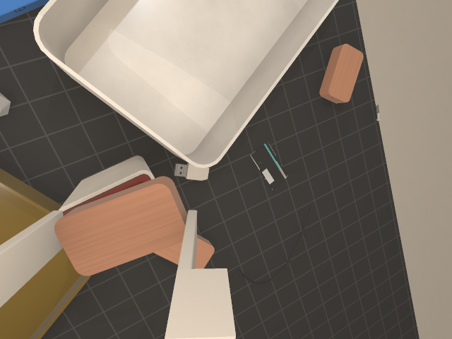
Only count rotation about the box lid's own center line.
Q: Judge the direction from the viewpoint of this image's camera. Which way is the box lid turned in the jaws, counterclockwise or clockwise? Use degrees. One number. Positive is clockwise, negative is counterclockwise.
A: -21
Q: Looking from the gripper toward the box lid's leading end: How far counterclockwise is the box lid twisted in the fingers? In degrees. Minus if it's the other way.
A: 21
